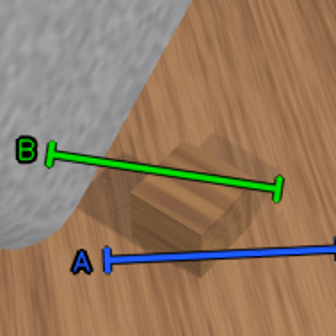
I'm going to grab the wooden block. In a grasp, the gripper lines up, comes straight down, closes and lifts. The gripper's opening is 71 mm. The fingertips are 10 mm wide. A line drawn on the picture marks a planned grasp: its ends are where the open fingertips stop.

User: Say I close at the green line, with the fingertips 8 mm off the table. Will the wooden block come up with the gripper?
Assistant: No
